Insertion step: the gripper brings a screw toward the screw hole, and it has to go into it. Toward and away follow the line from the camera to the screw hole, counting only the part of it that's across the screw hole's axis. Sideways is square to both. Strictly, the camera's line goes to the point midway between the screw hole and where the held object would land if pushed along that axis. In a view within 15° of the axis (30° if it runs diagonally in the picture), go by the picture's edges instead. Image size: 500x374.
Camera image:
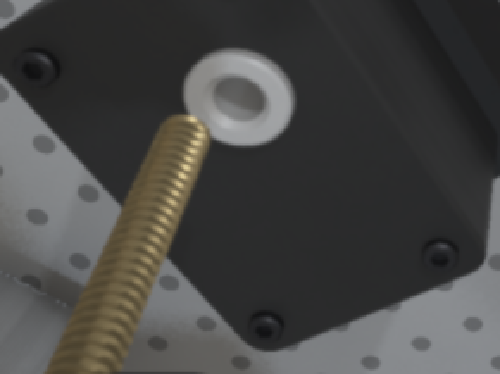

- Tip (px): (186, 132)
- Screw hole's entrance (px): (236, 103)
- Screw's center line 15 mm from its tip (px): (135, 250)
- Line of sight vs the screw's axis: 45 deg
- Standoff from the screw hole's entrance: 11 mm
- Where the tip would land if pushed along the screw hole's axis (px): (227, 77)

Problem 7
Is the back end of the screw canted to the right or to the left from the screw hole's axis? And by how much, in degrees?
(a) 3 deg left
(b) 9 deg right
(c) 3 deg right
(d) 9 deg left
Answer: b

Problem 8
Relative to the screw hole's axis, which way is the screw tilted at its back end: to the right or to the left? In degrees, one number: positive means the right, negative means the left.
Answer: +9

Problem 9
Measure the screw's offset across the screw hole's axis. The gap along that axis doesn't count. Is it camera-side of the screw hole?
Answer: Yes.

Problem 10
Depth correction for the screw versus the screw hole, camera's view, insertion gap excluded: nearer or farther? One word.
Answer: farther

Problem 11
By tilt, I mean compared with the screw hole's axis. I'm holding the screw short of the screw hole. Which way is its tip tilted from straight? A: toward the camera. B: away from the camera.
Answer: A

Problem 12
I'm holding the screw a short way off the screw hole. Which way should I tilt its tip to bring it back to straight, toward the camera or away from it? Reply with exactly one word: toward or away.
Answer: away
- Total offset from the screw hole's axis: 3 mm
